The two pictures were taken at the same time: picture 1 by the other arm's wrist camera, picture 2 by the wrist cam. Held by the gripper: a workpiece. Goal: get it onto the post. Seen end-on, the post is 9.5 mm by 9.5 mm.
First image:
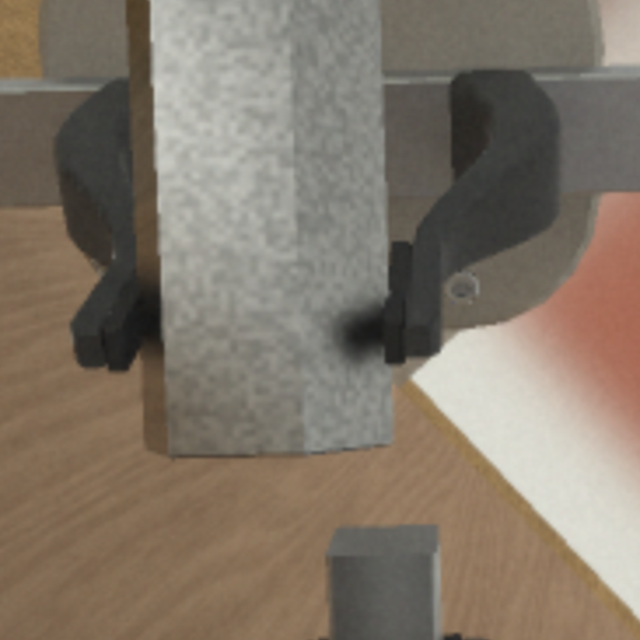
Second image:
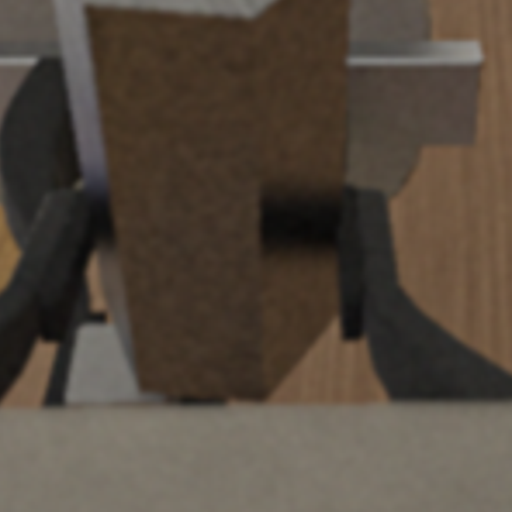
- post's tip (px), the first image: x=384, y=539
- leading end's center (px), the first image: x=268, y=449
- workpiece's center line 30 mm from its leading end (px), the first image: x=255, y=101
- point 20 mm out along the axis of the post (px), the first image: x=376, y=313
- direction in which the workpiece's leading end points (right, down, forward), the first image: [0.03, 1.00, 0.05]
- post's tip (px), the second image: x=121, y=362
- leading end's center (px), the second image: x=220, y=307
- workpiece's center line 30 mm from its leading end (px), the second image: x=205, y=83
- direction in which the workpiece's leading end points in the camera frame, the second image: [-0.04, 0.77, 0.64]
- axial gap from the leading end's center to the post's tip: 8 mm
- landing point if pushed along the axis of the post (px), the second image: x=223, y=366
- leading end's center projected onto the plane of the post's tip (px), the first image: x=273, y=540
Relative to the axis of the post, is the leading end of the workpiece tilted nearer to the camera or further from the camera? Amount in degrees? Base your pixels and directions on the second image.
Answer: further, 8°
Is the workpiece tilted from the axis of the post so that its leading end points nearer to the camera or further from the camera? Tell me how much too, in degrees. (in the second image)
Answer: further, 8°
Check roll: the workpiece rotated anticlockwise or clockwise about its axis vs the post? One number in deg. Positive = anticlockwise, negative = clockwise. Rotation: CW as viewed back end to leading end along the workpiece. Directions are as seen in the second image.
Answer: 24
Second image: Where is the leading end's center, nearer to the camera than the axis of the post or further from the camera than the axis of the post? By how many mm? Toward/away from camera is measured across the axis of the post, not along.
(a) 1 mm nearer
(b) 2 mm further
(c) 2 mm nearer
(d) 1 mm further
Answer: c
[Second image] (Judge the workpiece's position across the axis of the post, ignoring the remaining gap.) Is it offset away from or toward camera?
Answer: Toward
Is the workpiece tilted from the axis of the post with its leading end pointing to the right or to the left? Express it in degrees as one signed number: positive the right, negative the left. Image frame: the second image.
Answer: 1
